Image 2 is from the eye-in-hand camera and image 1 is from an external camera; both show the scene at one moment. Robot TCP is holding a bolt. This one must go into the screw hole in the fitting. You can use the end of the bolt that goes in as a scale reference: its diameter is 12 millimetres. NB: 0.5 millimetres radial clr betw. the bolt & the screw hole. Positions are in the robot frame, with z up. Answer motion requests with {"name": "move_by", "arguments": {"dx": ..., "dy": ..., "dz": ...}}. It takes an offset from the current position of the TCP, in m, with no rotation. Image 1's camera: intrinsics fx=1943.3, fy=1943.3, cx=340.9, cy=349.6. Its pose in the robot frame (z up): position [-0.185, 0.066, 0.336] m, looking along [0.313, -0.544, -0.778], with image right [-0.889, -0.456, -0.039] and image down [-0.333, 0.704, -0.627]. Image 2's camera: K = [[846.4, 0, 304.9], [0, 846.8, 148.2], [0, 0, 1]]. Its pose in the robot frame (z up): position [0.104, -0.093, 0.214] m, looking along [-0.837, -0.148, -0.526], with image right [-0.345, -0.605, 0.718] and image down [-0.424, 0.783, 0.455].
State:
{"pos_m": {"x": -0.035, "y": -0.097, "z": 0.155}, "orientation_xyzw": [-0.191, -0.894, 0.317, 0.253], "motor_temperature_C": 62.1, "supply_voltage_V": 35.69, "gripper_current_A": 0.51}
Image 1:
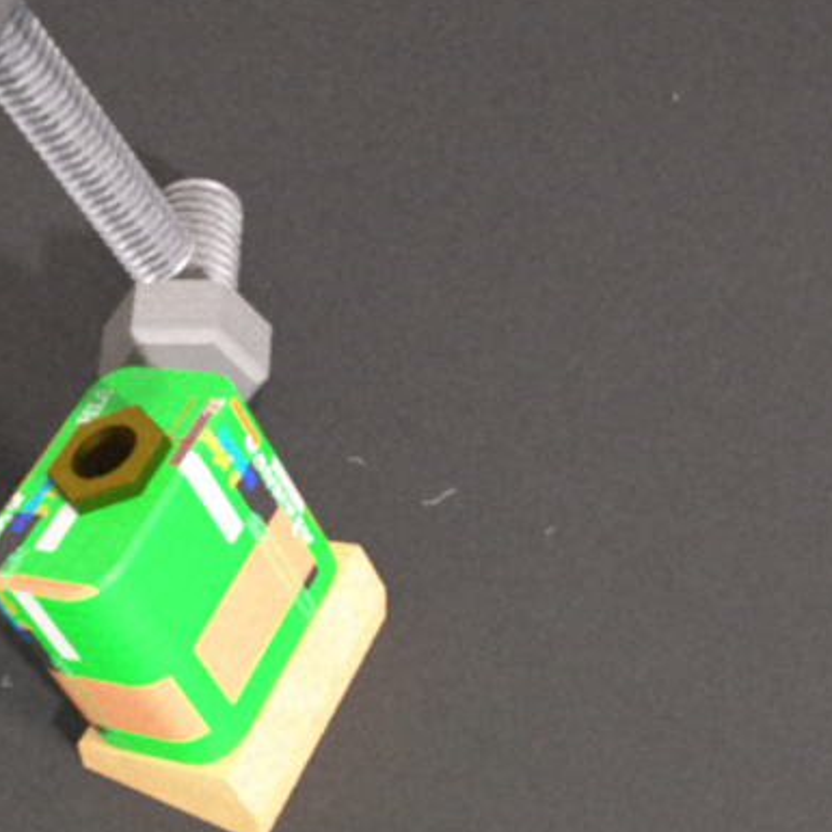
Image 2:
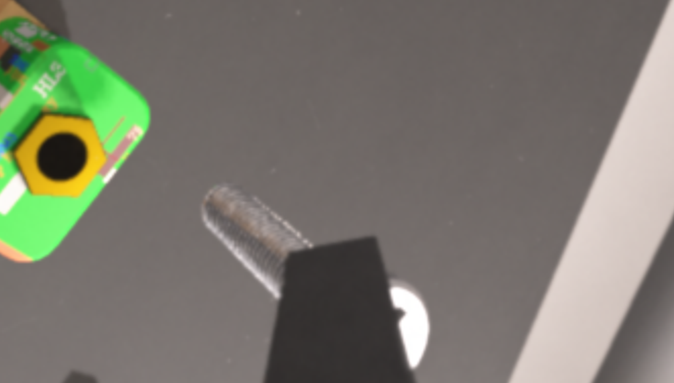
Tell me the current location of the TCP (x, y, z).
{"x": -0.035, "y": -0.097, "z": 0.155}

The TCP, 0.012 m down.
{"name": "move_by", "arguments": {"dx": 0.000, "dy": 0.000, "dz": -0.012}}
